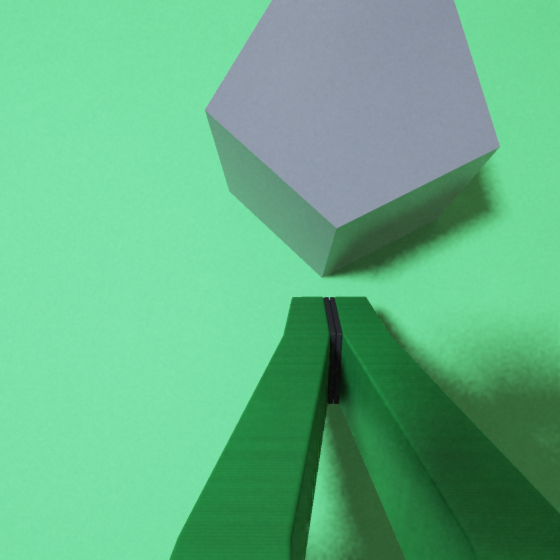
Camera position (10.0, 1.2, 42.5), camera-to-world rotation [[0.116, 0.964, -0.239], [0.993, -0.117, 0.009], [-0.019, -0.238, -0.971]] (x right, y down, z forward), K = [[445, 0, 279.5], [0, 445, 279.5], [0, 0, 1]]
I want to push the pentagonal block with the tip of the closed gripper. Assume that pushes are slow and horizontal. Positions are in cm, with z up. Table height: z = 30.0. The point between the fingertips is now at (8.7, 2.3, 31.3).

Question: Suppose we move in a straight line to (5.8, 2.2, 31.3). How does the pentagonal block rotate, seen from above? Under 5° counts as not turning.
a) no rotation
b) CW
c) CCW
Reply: b
